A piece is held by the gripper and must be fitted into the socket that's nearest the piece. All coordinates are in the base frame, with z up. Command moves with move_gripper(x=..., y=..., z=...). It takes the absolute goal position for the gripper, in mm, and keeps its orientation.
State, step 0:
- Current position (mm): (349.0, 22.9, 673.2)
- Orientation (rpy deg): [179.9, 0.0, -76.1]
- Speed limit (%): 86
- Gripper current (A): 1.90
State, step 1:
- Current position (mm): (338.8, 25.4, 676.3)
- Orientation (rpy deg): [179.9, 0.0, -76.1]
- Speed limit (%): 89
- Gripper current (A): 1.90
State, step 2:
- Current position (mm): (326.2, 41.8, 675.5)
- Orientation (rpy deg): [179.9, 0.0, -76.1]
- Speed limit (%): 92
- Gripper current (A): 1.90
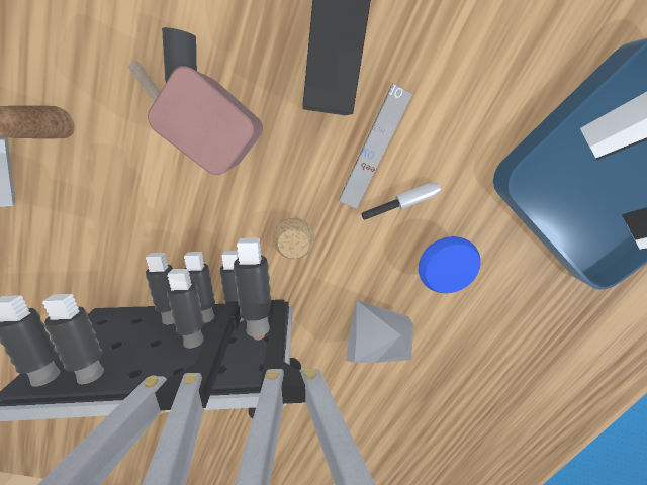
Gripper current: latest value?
1.90 A

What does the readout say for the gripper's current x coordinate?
326.2 mm

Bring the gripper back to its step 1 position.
move_gripper(x=338.8, y=25.4, z=676.3)
